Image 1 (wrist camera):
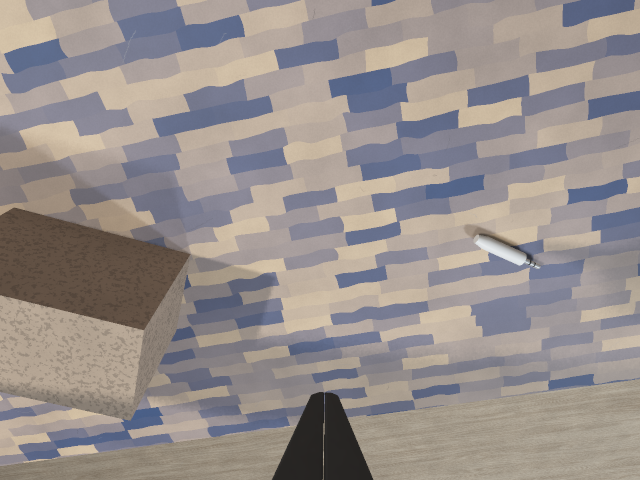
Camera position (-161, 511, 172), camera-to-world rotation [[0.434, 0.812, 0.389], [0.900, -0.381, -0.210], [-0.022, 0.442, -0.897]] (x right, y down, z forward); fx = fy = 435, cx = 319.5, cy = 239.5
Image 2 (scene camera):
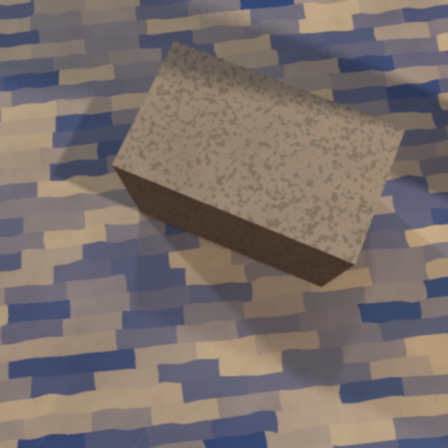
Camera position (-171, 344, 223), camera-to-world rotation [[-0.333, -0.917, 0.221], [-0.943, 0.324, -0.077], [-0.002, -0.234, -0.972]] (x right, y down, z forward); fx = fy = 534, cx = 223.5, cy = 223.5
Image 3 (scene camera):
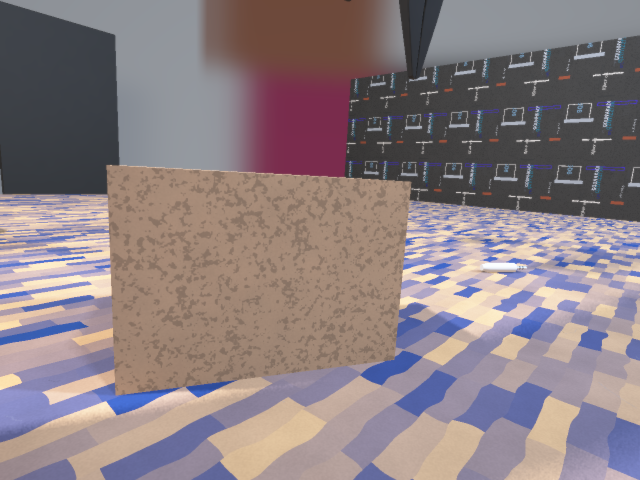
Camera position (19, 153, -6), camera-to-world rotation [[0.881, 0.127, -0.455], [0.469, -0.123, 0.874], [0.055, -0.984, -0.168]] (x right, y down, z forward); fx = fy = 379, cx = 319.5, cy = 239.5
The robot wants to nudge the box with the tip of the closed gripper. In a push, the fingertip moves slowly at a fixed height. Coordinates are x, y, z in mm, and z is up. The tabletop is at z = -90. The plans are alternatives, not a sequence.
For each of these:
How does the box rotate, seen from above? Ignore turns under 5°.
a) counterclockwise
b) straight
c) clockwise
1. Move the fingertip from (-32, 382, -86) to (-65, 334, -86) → b
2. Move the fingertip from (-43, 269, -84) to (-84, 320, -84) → a
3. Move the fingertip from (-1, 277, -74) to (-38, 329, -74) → a
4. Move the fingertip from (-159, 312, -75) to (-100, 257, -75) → a
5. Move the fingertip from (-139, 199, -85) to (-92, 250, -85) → a
